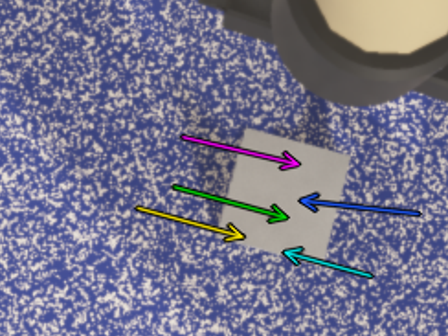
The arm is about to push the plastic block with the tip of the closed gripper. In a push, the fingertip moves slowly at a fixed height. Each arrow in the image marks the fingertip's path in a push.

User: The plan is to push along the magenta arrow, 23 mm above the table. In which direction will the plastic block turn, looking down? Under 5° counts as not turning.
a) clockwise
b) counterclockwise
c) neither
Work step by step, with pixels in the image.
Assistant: The push goes from (182, 137) to (297, 164).
In the image, it goes mostly right.
The center of mass is at (280, 198).
The push's line passes above the center of mass.
Pushing right, above the center of mass, turns it clockwise.
Answer: a
